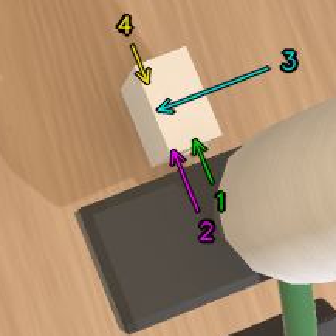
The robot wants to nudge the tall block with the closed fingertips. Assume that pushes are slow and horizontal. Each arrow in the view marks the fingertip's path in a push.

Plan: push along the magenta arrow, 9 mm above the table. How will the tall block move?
It slides along with almost no turn.
